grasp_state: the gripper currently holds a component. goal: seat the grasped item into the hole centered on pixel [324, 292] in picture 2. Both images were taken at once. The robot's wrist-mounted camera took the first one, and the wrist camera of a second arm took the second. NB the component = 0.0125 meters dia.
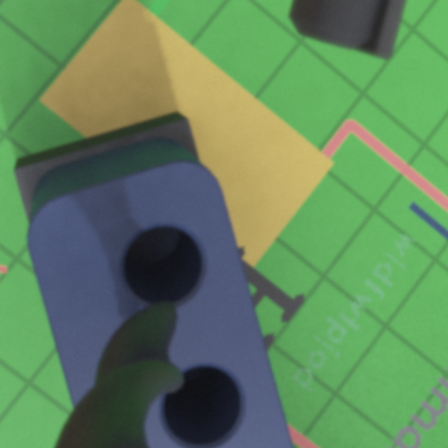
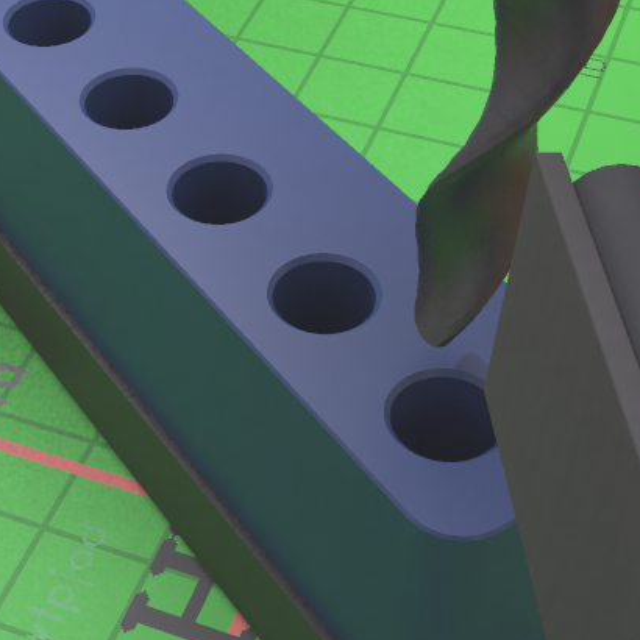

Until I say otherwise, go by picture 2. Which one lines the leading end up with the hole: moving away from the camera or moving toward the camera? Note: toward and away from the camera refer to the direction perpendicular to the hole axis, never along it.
away
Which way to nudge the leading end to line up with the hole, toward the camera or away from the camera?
away
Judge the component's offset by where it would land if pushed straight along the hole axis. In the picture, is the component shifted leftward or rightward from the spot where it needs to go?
It's shifted rightward.
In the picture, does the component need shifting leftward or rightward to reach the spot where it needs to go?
It needs shifting leftward.
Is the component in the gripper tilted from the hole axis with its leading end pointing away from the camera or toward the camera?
toward
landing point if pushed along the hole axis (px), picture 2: (432, 354)
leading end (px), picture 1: (154, 336)
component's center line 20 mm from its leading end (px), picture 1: (139, 376)
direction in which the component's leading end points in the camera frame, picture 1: [0.01, 0.02, 1.00]
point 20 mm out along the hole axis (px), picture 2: (328, 173)
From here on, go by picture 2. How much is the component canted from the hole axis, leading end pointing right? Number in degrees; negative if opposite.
-11
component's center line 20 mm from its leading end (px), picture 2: (485, 180)
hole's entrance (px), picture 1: (202, 406)
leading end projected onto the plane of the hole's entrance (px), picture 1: (150, 324)
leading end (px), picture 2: (437, 312)
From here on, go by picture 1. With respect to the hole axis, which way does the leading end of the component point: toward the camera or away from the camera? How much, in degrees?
4° away
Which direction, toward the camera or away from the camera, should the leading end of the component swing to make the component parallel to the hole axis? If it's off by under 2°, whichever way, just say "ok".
toward
